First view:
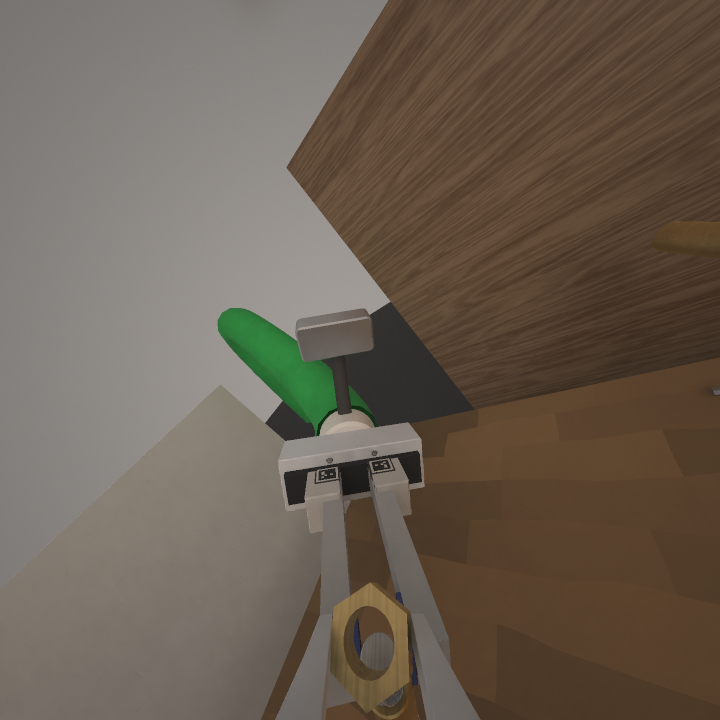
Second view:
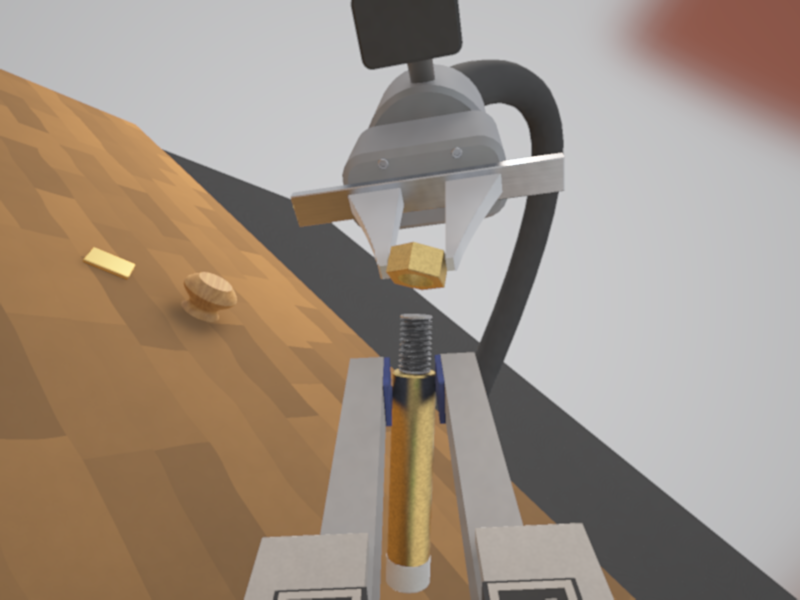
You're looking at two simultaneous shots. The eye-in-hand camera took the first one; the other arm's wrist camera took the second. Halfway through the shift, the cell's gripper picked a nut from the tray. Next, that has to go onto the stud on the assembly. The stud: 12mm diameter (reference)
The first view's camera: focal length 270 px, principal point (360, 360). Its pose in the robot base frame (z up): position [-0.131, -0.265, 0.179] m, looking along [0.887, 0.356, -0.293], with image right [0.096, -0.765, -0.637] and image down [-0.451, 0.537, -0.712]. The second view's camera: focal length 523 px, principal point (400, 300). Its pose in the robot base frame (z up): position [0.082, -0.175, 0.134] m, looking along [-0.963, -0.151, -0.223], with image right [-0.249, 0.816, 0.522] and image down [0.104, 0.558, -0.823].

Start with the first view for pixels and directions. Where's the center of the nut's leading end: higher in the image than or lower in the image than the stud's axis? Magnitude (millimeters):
1.6 mm higher
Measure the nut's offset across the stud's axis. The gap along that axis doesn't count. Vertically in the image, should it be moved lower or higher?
Lower
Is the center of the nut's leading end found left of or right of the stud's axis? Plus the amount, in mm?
0.5 mm right
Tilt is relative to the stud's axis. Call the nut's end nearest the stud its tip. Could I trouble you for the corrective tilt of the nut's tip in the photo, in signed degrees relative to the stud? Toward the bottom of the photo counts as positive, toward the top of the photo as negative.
+20.1°
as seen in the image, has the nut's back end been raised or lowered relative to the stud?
it's been lowered.
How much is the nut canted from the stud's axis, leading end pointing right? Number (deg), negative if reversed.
5.2
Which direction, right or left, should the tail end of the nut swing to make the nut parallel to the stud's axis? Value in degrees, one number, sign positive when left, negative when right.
-5.2
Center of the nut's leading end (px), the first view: (376, 635)
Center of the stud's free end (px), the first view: (379, 658)
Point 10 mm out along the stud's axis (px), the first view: (375, 646)
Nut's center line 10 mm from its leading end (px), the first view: (368, 640)
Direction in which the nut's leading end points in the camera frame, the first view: [0.23, 0.62, 0.75]
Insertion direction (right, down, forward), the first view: [0.15, 0.86, 0.49]
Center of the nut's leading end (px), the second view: (415, 280)
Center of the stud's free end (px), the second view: (416, 315)
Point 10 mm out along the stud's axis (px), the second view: (417, 287)
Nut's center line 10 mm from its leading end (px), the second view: (420, 254)
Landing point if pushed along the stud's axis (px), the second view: (414, 315)
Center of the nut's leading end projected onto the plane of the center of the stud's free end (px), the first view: (381, 650)
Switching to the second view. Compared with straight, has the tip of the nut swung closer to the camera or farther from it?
closer
